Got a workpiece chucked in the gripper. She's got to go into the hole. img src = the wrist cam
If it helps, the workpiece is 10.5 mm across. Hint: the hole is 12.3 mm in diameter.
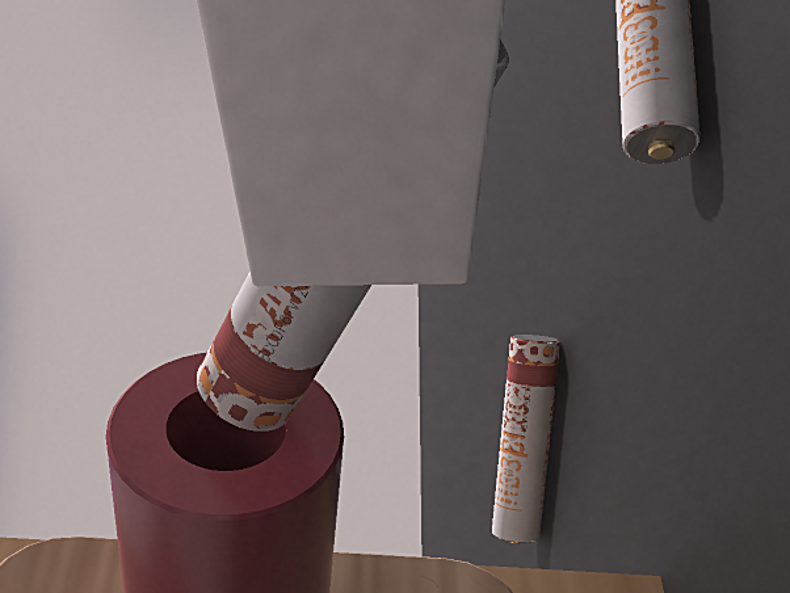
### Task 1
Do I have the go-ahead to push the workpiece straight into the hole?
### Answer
Not yet. Swing the workpiece's back end 22 deg to the left, pivoting on its tip. Shift the workpiece 2 mm to the left and 2 mm nearer to the camera. Then guide it straight in.
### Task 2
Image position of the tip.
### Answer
(243, 394)
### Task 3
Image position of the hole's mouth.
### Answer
(226, 426)
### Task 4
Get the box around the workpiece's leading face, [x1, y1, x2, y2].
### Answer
[197, 358, 288, 432]
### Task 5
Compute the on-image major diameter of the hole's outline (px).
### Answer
120
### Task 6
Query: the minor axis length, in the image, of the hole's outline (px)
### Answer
85
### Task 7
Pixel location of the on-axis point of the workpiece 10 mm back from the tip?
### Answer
(282, 326)
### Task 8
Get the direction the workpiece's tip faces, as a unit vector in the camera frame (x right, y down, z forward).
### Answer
[-0.45, 0.67, 0.59]
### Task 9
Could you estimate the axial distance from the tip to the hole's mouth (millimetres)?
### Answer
3
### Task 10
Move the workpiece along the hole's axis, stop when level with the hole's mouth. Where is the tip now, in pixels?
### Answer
(243, 415)
